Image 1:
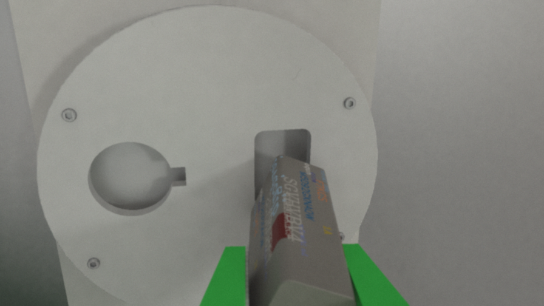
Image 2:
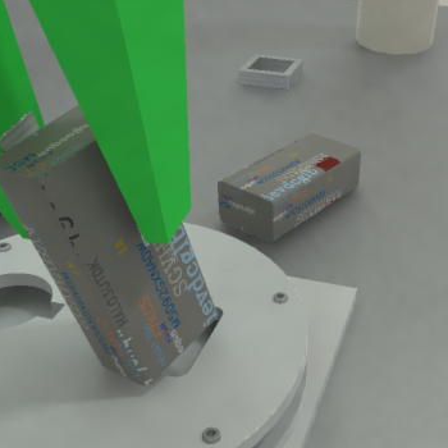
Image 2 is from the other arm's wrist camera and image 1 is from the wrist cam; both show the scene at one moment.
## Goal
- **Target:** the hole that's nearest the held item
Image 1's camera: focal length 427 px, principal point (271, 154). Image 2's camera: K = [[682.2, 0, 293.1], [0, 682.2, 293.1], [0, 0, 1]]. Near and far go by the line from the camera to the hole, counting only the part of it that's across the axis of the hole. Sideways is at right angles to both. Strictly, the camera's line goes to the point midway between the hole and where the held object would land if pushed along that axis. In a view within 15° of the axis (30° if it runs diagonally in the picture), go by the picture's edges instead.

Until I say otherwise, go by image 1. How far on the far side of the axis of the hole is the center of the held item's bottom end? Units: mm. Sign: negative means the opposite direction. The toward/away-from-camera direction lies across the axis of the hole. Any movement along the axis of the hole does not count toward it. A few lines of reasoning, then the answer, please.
Image 1: tip at (287, 193), hole at (282, 169)
Image 2: tip at (160, 338), hole at (171, 334)
Let g be the gap along the axis, d the offset away from image 1's camera, and s the offset to the right in image 1
s ≈ -3.5 mm
In image 1 it looks 10.2 mm out along the axis: 0.45 g + 0.89 d + 0.02 s = 10.2
In image 2 it looks -0.9 mm out along the axis: 0.77 g - 0.64 d - 0.01 s = -0.9
Solving: g = 5.9 mm, d = 8.6 mm
Answer: 8.6
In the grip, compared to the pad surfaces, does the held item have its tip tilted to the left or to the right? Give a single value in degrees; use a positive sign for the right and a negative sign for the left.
3
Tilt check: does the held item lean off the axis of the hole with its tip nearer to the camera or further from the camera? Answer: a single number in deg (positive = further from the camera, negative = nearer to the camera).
-1
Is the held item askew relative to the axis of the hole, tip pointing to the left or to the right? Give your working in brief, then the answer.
Tip at (287, 193)
50 mm back along its center line: (293, 274)
If it were straight, that would be at (322, 258)
The difference has a component of 33.8 px to the left
At about 2.97 px/mm, that's 33.8 / 2.97 = 11.4 mm
Its rear end leans asin(11.4 / 50) = 13° that way, so its tip points to the right
Answer: right
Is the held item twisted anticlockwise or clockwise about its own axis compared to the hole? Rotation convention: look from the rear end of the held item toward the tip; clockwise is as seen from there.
clockwise
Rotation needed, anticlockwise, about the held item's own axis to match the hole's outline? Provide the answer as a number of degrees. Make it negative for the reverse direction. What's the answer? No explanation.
20
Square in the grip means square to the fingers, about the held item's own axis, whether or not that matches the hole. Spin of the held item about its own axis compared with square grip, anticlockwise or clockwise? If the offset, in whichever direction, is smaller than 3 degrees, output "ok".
clockwise
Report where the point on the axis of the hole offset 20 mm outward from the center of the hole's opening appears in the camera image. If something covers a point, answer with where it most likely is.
(293, 188)
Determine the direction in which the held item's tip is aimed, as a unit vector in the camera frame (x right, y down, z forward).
[-0.01, -0.47, 0.88]
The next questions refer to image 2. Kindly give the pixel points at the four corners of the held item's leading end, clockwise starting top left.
(97, 364), (171, 295), (221, 313), (147, 388)
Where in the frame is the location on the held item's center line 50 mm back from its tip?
(99, 209)
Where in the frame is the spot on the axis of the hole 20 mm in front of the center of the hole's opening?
(165, 286)
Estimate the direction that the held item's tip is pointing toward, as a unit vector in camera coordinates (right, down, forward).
[0.21, 0.75, 0.63]
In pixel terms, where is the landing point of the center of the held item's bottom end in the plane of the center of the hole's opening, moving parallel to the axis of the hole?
(162, 352)
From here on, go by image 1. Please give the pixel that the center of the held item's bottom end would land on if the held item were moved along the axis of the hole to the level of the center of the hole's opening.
(284, 187)
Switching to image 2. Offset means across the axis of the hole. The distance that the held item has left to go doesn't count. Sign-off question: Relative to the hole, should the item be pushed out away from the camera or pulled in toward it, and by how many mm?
Out away from the camera, 8.5 mm
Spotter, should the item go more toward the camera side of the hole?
No
